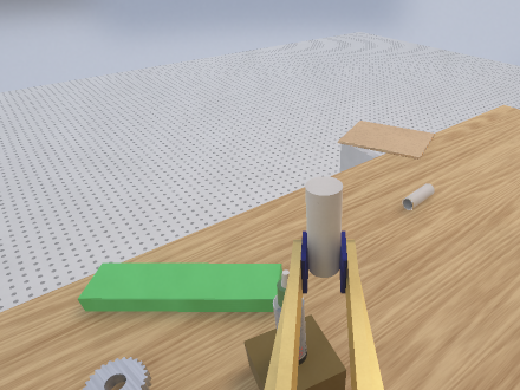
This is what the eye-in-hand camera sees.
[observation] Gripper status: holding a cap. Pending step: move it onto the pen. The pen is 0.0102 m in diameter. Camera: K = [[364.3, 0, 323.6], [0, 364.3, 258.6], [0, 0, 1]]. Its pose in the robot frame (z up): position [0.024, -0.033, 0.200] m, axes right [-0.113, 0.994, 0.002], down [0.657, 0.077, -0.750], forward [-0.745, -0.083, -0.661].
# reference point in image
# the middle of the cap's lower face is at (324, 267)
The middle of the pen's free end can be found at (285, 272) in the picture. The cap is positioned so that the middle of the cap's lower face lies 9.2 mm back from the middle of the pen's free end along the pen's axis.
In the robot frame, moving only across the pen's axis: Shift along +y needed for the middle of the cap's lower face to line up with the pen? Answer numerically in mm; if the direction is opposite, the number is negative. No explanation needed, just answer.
-17.6

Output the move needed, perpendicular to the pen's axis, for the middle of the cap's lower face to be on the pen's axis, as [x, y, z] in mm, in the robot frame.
[-4.6, -17.6, 0.0]

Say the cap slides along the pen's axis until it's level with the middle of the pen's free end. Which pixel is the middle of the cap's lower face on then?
(324, 283)

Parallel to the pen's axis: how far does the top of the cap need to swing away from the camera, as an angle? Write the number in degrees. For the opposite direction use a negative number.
0

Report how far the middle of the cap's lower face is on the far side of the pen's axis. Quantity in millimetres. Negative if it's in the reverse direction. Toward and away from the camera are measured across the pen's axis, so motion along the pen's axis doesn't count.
-7.8

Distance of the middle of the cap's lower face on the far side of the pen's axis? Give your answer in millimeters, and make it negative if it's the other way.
-7.8

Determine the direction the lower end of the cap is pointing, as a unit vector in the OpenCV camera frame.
[0.00, 0.75, 0.66]

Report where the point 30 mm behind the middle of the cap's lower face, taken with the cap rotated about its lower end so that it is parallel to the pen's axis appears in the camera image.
(324, 205)

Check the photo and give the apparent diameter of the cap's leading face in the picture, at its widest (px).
31 px

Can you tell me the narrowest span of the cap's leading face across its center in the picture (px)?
21 px

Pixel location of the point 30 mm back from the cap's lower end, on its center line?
(324, 205)

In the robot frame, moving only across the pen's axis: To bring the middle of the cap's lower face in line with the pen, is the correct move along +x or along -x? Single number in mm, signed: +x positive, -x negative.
-4.6

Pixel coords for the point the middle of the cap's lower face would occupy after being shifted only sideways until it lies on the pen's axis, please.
(284, 256)

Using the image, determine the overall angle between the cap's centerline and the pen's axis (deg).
0 degrees

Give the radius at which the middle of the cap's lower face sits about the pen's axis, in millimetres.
18.2 mm
